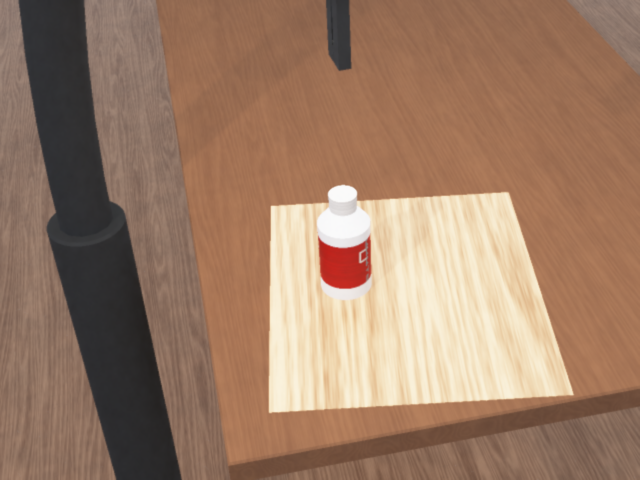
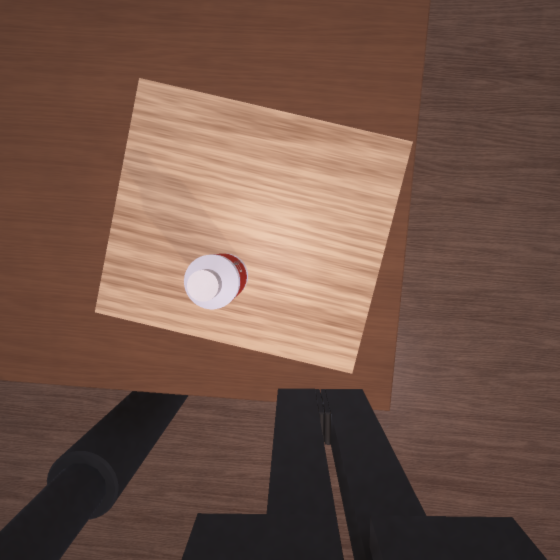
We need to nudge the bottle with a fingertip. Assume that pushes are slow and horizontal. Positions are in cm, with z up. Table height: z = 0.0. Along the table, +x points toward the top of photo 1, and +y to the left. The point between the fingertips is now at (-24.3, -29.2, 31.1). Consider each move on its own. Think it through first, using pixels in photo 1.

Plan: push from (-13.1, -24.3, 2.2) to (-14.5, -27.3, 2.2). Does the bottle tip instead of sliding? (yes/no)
Center of mass: (344, 247)
Path: (302, 256) to (330, 263)
The push is 2.2 cm up, and the edge of the base is 2.7 cm past the center of mass.
Tipping takes table friction over about 1.2, and most tables have less.
Answer: no

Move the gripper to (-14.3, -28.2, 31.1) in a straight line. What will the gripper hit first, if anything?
Path of the gripper's tip: (339, 61) to (327, 7)
Height above the table: 31.1 cm to 31.1 cm
Nothing is in the way.
Answer: Nothing
